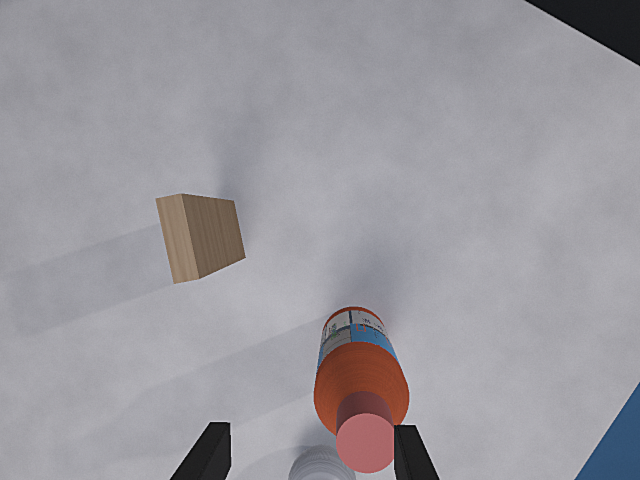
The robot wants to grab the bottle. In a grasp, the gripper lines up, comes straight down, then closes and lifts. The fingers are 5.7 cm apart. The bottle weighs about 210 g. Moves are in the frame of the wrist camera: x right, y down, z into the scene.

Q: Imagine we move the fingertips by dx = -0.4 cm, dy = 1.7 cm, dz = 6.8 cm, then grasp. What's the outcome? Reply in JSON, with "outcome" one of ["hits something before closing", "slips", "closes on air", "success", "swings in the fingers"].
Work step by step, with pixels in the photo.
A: Open fingertips: (251, 410) and (361, 412)
Their height above the table: 13.3 cm
Way in: a finger hits the bottle at (365, 421).
Answer: {"outcome": "hits something before closing"}

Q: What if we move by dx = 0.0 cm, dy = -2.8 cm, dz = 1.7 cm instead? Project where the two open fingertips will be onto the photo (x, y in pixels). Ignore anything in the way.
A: (240, 351) and (385, 352)

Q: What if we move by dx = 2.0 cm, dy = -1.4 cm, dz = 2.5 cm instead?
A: (291, 381) and (431, 382)

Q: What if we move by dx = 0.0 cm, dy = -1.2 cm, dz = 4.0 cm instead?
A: (250, 372) and (377, 373)

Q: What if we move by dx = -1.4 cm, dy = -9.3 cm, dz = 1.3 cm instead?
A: (201, 183) and (350, 181)

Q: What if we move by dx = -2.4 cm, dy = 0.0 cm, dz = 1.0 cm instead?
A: (173, 430) and (324, 433)
